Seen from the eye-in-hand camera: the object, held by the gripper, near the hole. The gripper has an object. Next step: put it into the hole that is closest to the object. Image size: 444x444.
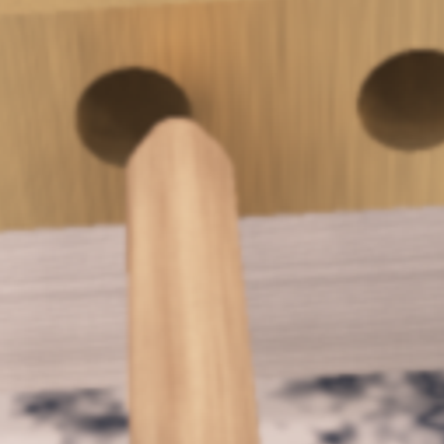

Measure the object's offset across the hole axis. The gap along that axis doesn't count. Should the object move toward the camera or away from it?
toward
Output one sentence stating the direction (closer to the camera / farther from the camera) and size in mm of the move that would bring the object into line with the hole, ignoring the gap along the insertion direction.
Move it 1.3 mm closer to the camera.
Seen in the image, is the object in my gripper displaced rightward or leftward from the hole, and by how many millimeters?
Rightward, 4.8 mm
